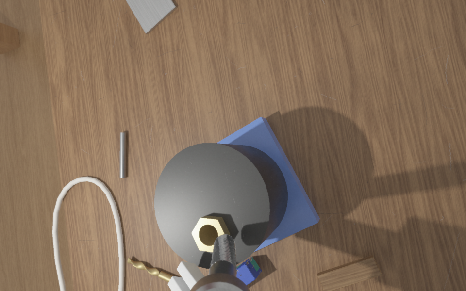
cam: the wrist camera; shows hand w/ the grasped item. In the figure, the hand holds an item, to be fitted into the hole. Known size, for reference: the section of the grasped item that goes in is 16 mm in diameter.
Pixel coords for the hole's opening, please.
(208, 235)
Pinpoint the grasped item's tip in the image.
(225, 244)
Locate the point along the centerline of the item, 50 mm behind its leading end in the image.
(222, 271)
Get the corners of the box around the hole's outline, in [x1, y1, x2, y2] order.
[198, 224, 218, 246]
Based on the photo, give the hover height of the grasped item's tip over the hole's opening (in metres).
0.0062 m
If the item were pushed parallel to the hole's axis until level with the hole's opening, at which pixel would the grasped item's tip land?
(228, 242)
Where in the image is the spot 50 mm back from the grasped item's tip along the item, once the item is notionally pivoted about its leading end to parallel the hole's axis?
(193, 267)
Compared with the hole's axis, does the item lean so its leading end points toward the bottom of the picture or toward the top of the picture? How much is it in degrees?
Up, 1°
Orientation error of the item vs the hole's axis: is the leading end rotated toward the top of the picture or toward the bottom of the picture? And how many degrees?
Up, 1°
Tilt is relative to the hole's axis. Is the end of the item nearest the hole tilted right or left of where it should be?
left
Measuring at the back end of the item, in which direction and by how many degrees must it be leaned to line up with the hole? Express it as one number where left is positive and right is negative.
+20°
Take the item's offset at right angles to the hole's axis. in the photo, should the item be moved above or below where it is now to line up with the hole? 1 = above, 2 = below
1
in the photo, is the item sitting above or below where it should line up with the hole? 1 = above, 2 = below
2
